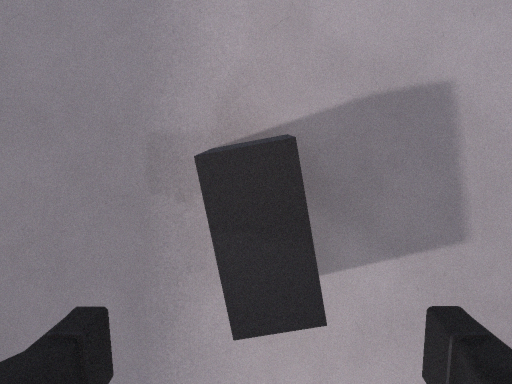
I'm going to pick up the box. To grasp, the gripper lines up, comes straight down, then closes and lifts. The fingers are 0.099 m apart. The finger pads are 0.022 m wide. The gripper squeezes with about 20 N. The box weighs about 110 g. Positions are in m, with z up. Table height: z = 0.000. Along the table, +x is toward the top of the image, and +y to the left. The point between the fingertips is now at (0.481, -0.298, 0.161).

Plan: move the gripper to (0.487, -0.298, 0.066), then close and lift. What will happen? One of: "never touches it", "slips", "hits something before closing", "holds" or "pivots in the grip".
holds

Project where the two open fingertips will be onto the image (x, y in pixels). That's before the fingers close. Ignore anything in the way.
(177, 238) and (352, 237)

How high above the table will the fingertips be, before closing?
0.066 m

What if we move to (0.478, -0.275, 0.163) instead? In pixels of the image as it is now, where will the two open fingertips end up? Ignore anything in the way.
(39, 353) and (352, 354)

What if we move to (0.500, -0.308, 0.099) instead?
(183, 232) and (393, 231)

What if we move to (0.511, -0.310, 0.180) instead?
(119, 280) and (510, 279)
